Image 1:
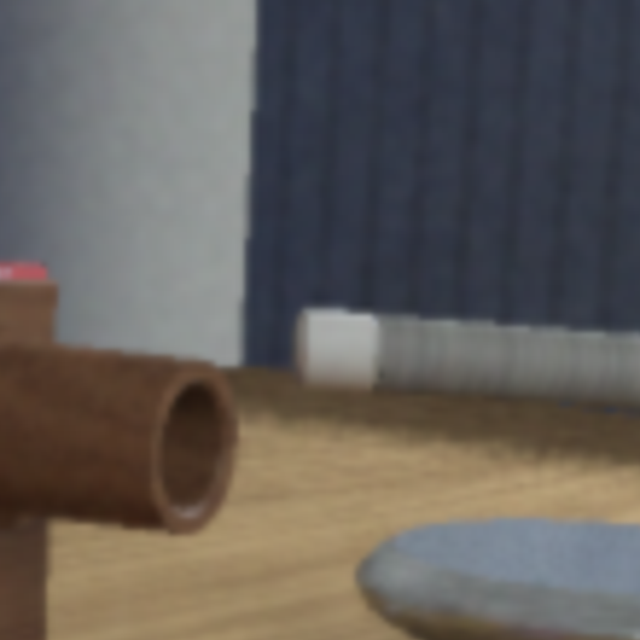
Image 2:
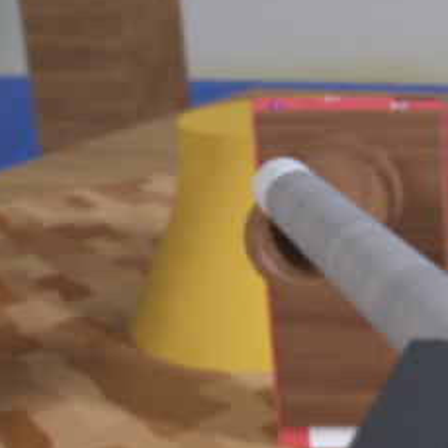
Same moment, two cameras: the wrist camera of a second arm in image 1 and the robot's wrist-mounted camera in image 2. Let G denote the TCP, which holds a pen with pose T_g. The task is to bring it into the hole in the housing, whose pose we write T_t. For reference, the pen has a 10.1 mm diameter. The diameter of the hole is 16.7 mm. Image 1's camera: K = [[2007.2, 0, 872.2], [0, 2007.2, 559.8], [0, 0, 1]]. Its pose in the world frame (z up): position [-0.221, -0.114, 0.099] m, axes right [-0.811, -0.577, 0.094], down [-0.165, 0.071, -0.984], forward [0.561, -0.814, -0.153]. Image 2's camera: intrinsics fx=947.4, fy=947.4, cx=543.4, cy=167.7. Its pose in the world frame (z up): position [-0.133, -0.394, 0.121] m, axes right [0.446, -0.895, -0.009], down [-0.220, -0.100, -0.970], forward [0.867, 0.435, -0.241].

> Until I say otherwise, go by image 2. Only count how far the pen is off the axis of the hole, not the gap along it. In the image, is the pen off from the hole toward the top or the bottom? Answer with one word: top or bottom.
top
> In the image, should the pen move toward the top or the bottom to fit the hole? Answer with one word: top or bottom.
bottom
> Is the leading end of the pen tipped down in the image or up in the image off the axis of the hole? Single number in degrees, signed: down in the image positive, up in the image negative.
0
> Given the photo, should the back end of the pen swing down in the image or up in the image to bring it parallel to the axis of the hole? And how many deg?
0°
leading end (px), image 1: [296, 348]
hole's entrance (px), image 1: [195, 447]
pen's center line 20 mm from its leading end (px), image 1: [453, 359]
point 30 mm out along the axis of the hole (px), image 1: [415, 473]
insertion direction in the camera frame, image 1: [-0.98, -0.12, 0.15]
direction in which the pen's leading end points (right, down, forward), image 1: [-0.93, -0.04, -0.36]
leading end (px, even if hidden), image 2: [280, 185]
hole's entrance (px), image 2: [304, 240]
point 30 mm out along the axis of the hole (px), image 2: [256, 300]
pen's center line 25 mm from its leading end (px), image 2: [322, 222]
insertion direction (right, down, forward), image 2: [0.01, -0.24, 0.97]
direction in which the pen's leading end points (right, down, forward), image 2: [-0.49, -0.21, 0.85]
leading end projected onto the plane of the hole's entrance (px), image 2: [300, 167]
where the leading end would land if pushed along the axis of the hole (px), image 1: [201, 338]
